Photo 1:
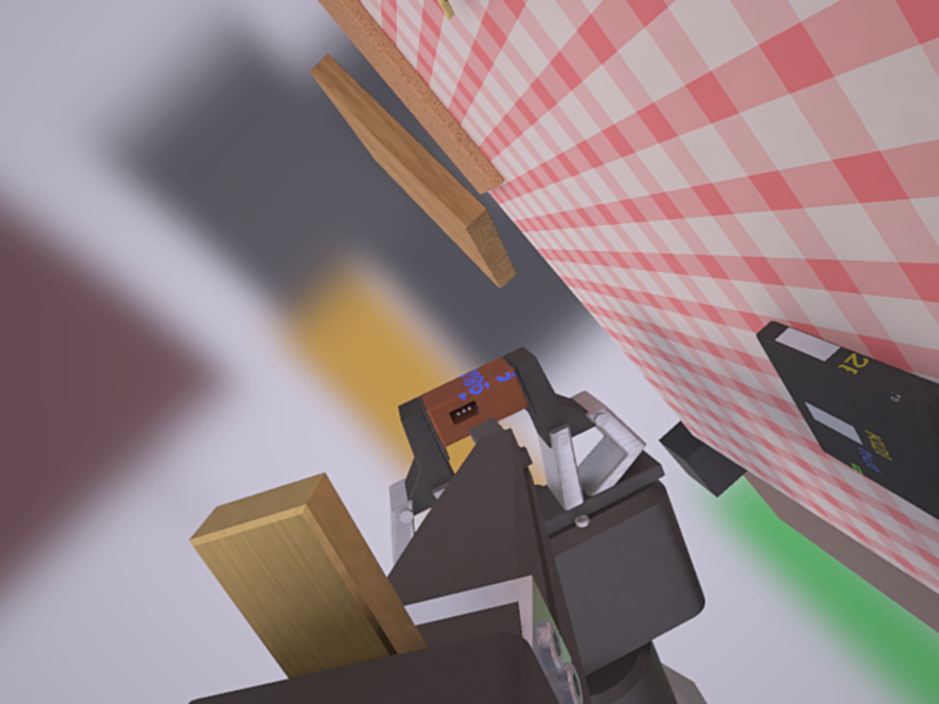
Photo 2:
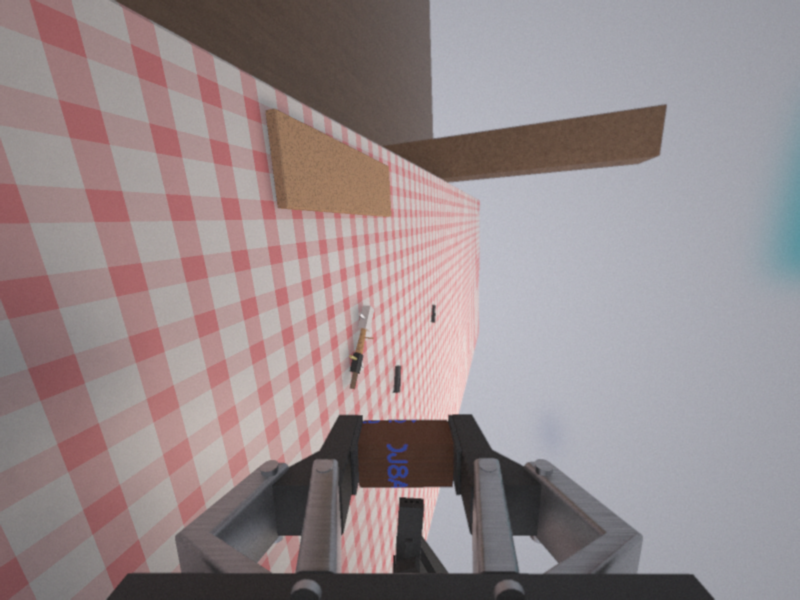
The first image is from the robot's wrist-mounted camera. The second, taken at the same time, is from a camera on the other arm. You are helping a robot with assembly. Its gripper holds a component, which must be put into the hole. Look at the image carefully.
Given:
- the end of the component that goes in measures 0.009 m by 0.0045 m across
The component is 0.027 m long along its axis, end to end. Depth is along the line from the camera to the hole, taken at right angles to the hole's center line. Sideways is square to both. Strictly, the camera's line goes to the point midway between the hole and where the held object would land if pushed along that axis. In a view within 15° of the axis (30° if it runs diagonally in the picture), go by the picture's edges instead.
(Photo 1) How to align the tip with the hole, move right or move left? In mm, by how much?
3 mm left

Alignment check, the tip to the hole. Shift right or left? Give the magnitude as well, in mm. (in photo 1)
3 mm left

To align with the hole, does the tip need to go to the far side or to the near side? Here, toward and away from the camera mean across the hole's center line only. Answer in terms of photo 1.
near side

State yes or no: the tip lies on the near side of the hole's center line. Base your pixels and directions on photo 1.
no

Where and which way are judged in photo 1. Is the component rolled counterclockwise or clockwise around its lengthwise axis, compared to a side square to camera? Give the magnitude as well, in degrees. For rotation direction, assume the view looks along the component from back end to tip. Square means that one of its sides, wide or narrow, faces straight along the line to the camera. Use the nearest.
13° clockwise

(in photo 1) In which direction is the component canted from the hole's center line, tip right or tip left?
left
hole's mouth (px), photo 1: x=464, y=412
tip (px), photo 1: x=483, y=429
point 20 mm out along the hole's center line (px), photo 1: x=478, y=437
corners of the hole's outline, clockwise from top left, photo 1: x=448, y=412, x=475, y=399, x=481, y=413, x=454, y=425
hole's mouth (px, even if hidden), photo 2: x=418, y=471
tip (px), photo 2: x=411, y=501
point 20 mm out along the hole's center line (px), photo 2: x=419, y=519
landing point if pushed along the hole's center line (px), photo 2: x=411, y=478
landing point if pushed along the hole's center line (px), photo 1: x=476, y=418

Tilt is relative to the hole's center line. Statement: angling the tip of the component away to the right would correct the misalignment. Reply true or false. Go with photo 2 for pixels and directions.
false

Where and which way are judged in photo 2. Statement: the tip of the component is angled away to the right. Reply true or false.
true
